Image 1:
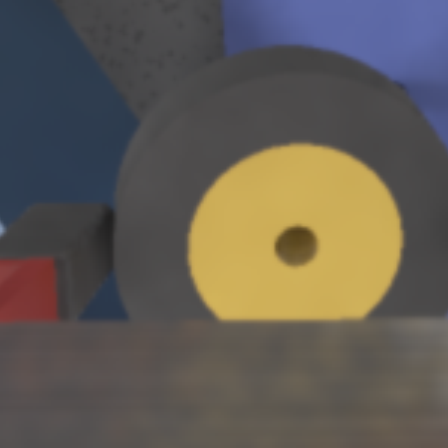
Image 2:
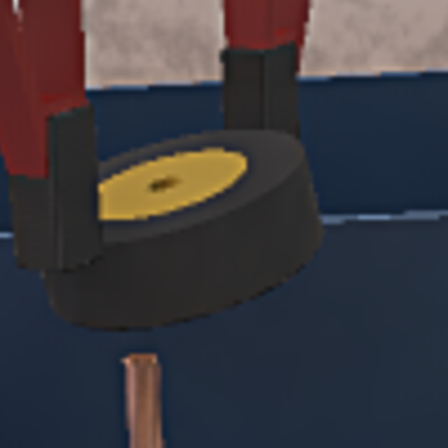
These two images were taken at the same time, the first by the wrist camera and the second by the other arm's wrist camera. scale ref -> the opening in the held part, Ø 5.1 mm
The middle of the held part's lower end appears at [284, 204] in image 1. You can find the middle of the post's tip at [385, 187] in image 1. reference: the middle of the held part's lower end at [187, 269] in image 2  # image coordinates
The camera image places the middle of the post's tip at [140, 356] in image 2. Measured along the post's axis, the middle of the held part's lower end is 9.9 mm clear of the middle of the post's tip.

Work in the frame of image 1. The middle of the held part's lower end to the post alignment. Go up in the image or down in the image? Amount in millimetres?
Down, 0.2 mm
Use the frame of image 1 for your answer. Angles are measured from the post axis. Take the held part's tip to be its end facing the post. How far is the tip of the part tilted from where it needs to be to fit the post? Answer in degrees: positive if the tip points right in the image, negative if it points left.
-11°
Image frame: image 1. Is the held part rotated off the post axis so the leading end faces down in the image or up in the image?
Up
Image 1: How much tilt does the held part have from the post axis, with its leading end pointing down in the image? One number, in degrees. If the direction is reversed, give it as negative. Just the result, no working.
-7
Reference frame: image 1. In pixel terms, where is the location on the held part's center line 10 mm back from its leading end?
[293, 235]
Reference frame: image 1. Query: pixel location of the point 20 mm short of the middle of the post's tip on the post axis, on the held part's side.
[382, 228]
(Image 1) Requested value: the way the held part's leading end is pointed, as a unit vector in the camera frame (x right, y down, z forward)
[-0.18, -0.28, 0.94]
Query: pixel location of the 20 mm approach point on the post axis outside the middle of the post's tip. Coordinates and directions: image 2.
[132, 220]
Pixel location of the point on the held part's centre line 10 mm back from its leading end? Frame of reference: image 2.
[169, 206]
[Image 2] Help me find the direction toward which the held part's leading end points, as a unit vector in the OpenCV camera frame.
[0.26, 0.87, 0.43]
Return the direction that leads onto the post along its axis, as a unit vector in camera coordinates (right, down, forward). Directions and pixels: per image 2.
[0.05, 0.93, 0.35]
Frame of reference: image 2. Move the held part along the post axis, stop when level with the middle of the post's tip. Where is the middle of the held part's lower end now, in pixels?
[190, 333]
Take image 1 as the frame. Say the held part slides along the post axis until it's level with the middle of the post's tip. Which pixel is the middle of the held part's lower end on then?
[290, 185]
